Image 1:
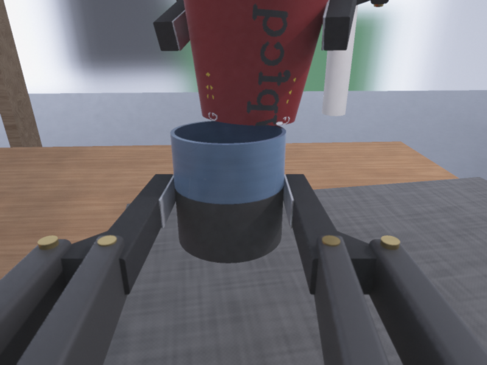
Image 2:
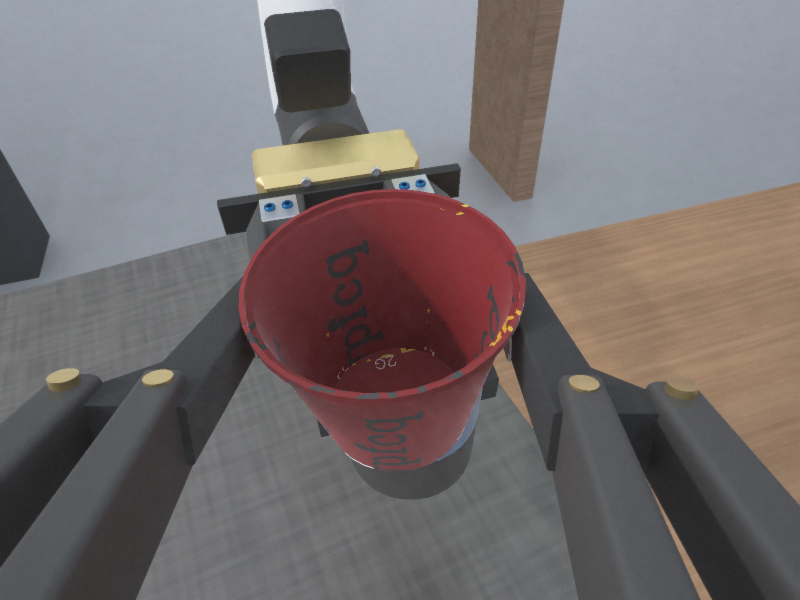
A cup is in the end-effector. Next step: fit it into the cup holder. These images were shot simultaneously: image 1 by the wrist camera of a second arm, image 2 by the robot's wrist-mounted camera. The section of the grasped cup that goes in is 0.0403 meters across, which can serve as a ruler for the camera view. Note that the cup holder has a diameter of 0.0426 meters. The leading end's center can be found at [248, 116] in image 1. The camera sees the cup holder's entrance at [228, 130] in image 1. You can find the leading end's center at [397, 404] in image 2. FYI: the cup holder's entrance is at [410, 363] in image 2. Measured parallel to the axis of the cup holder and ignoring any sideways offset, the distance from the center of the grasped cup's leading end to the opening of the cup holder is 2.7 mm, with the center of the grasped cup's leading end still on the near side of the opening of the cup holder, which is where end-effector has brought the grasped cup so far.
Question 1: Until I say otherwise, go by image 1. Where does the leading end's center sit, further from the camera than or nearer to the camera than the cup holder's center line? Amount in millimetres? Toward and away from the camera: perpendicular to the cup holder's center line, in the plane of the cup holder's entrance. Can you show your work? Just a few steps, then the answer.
Image 1: leading end at [248, 116], cup holder at [228, 130]
Image 2: leading end at [397, 404], cup holder at [410, 363]
Let g be the gap along the axis, d the offset away from image 1's camera, and s the offset to the right in image 1
s ≈ 8.3 mm
In image 1 it looks 5.7 mm out along the axis: 0.98 g + 0.21 d - 0.01 s = 5.7
In image 2 it looks -11.5 mm out along the axis: 0.6 g - 0.77 d - 0.23 s = -11.5
Solving: g = 2.8 mm, d = 14.6 mm
Answer: further, 14.6 mm

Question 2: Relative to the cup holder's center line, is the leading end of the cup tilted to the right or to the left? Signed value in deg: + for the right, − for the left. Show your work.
Leading end at [248, 116]
30 mm back along its center line: [253, 42]
If it were straight, that would be at [248, 42]
The difference has a component of 4.3 px to the right
At about 2.47 px/mm, that's 4.3 / 2.47 = 1.7 mm
Its rear end leans asin(1.7 / 30) = 3° that way, so its leading end points to the left
Answer: -3

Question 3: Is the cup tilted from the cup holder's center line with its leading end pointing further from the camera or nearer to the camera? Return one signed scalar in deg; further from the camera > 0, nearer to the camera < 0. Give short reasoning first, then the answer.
If it were straight, the cup would be seen about 80° from end-on
It's seen about 81° from end-on
Its rear end leans 81 - 80 = 1° further from the camera, so its leading end points nearer to the camera
Answer: -1

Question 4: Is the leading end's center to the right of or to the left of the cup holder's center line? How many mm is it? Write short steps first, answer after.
Leading end at [248, 116], cup holder at [228, 130]
Gap along the axis ≈ 2.7 mm
Pushed straight in, it lands at [248, 123]
Its miss has a component of 19.8 px to the right
Scale that way ≈ 2.39 px/mm
Offset = 19.8 / 2.39 = 8.3 mm
Answer: right, 8.3 mm

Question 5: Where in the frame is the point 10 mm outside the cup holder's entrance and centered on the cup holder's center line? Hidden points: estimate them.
[228, 104]

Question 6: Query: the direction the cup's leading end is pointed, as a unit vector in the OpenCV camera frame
[-0.06, 0.94, 0.34]

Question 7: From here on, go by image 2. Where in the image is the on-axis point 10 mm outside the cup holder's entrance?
[410, 342]

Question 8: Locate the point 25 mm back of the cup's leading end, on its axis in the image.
[390, 351]

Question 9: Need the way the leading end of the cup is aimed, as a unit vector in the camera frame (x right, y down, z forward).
[0.06, 0.67, 0.74]

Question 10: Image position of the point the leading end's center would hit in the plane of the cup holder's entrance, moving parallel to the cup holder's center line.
[397, 409]

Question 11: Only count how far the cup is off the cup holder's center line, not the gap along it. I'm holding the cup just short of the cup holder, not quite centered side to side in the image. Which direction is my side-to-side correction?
Rightward.
